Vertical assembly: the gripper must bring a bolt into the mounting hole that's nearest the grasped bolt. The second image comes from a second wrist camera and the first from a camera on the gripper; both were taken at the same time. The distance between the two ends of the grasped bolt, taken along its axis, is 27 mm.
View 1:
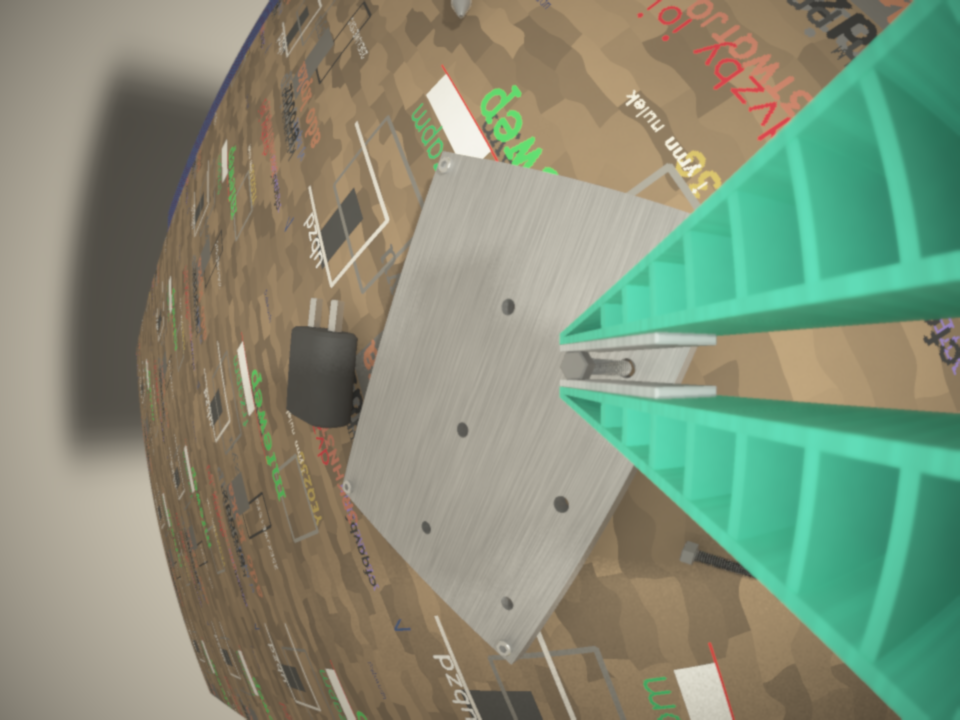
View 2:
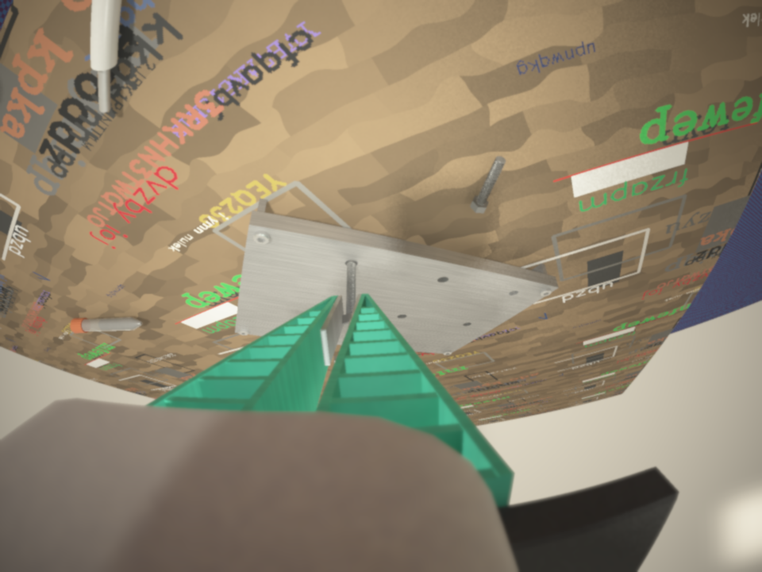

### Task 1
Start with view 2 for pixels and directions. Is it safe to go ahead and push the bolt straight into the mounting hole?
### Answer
Yes. It's lined up and straight, so slide it straight in.
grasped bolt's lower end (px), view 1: [625, 368]
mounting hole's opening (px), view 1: [626, 368]
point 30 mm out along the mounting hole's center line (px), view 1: [571, 369]
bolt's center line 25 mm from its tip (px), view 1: [578, 365]
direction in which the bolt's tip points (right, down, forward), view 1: [0.67, 0.03, 0.74]
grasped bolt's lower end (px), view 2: [351, 264]
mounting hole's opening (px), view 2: [351, 263]
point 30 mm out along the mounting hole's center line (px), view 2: [352, 330]
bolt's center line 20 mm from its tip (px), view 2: [350, 308]
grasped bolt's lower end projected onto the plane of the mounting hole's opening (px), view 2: [351, 263]
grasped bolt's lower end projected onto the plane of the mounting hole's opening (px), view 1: [625, 368]
